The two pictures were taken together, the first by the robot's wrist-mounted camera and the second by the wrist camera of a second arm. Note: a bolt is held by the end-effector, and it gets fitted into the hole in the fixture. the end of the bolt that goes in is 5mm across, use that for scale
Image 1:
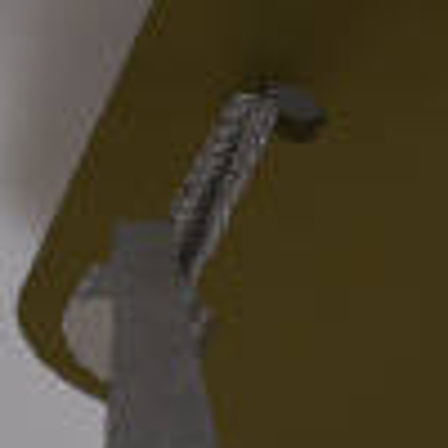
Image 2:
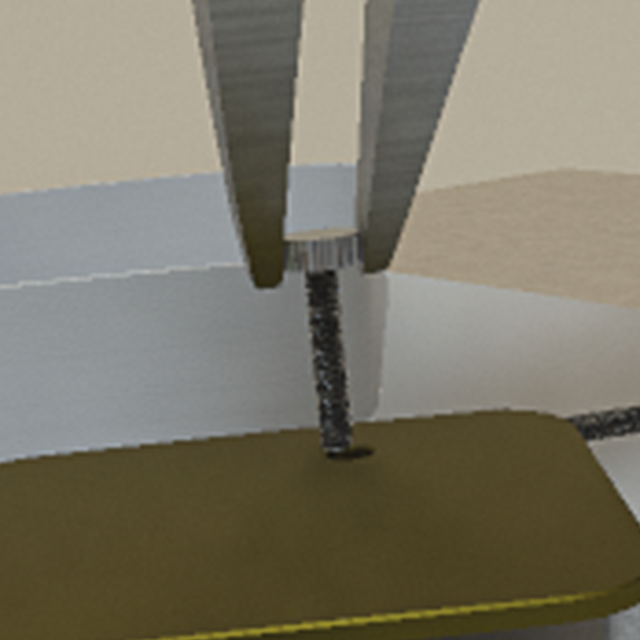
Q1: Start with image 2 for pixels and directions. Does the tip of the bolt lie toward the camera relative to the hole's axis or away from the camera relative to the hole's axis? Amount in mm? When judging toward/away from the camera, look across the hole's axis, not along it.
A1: 3.0 mm away

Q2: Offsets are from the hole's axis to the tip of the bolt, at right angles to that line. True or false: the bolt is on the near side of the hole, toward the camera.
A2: False

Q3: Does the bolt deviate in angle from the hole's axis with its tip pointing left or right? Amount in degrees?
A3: 0°

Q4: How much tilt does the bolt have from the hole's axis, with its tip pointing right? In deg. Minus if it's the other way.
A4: 0

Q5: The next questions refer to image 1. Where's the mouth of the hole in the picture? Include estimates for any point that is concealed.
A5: (289, 113)

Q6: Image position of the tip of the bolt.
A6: (253, 111)

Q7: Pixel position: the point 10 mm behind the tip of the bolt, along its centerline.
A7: (217, 180)

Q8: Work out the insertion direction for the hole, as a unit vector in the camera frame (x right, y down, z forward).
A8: [0.40, -0.66, 0.64]

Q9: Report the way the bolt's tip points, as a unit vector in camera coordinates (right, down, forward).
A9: [0.42, -0.65, 0.63]

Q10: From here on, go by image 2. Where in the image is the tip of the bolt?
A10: (336, 446)

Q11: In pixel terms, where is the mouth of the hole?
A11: (349, 452)

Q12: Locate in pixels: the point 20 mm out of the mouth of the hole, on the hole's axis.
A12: (338, 314)

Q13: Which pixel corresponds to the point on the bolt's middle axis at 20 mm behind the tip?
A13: (324, 309)

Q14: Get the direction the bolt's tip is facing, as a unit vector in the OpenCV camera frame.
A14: [0.05, 0.93, 0.36]

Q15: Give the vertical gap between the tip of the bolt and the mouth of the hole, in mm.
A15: 0.2

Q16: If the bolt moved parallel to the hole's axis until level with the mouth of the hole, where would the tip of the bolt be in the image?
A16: (337, 447)

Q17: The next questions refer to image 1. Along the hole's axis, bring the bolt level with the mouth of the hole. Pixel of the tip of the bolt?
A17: (254, 109)
